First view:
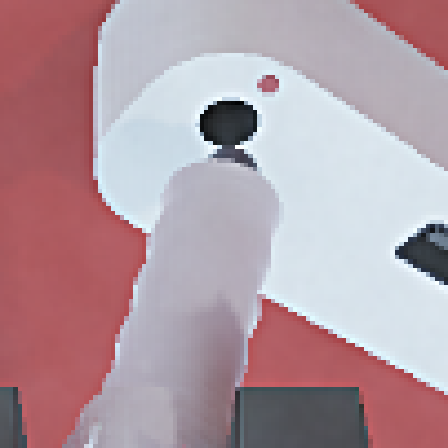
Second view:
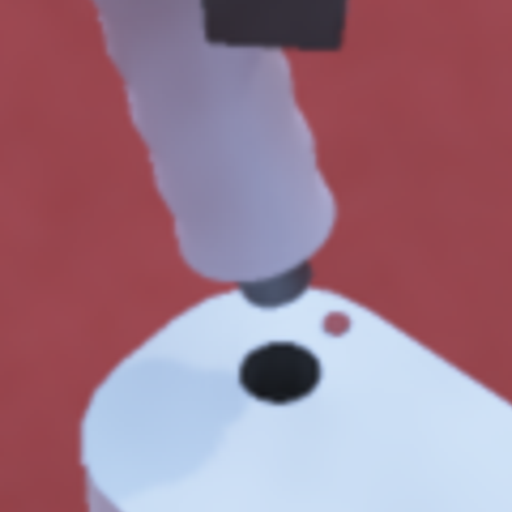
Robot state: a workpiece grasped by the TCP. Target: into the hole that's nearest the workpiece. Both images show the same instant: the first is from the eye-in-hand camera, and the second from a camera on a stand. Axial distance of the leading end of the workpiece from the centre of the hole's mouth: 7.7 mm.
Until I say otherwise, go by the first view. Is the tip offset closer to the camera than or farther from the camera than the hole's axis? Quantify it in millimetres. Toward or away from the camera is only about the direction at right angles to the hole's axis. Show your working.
The first view: tip at (232, 169), hole at (228, 123)
The second view: tip at (277, 283), hole at (280, 372)
Let g be the gap along the axis, d the offset away from the first view's camera, and s the offset to the right in the first view
s ≈ 0.1 mm
In the first view it looks 4.0 mm out along the axis: 0.65 g + 0.76 d = 4.0
In the second view it looks 6.0 mm out along the axis: 0.66 g - 0.75 d - 0.03 s = 6.0
Solving: g = 7.6 mm, d = -1.3 mm
Final answer: 1.3 mm closer

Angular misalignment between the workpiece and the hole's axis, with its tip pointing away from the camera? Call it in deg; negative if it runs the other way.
+5
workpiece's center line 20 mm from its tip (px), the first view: (190, 324)
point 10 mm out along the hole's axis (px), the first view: (233, 197)
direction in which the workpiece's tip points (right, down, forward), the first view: [0.22, -0.79, 0.57]
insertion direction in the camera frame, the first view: [0.00, -0.84, 0.54]
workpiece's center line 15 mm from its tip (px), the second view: (220, 120)
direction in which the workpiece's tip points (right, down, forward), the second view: [0.22, 0.70, 0.68]
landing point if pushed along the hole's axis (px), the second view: (281, 358)
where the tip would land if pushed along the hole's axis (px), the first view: (228, 112)
